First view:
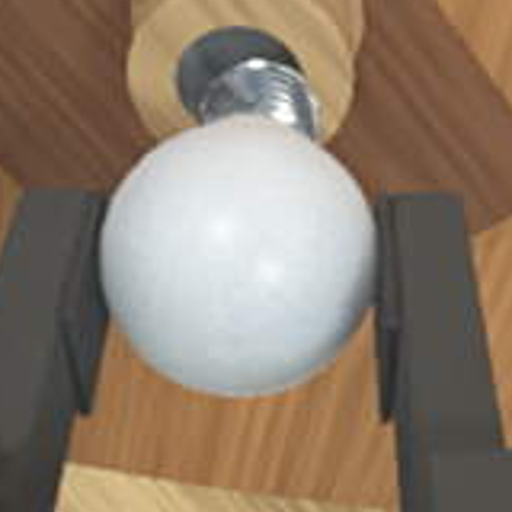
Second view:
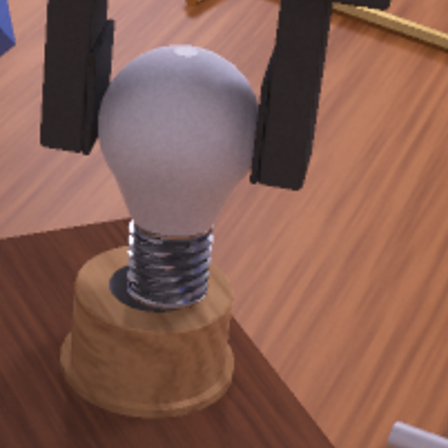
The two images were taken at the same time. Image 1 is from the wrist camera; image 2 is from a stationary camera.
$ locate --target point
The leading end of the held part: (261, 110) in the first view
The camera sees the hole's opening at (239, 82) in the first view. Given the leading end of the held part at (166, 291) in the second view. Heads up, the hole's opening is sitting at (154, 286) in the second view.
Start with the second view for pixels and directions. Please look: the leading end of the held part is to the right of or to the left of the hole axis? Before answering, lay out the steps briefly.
Leading end at (166, 291), hole at (154, 286)
Gap along the axis ≈ 1.8 mm
Pushed straight in, it lands at (166, 298)
Its miss has a component of 12.8 px to the right
Scale that way ≈ 4.89 px/mm
Offset = 12.8 / 4.89 = 2.6 mm
=> right
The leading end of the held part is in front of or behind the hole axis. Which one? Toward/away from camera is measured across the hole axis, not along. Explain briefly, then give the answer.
The second view: leading end at (166, 291), hole at (154, 286)
The first view: leading end at (261, 110), hole at (239, 82)
Let g be the gap along the axis, d the offset away from the second view's camera, and s the offset to the right in the second view
s ≈ 2.6 mm
In the second view it looks -0.7 mm out along the axis: 0.83 g + 0.56 d = -0.7
In the first view it looks 3.6 mm out along the axis: 0.53 g - 0.82 d - 0.23 s = 3.6
Solving: g = 1.8 mm, d = -3.9 mm
=> in front
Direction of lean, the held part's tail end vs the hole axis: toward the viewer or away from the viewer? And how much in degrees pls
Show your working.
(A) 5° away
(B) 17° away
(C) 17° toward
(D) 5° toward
If it were straight, the held part would be seen about 56° from end-on
It's seen about 61° from end-on
Its tail end leans 61 - 56 = 5° away from the viewer, so its leading end points toward the viewer
=> A
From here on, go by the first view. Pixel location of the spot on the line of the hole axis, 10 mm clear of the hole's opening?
(234, 121)
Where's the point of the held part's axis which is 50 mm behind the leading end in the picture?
(228, 331)
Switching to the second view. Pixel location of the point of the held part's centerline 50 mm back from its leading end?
(185, 63)
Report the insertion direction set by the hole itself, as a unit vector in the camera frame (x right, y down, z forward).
[-0.10, 0.85, 0.52]
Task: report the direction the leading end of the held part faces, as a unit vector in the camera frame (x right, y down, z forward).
[-0.09, 0.89, 0.44]
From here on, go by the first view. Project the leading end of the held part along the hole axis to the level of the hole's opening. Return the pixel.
(262, 103)
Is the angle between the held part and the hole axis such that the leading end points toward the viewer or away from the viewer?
away
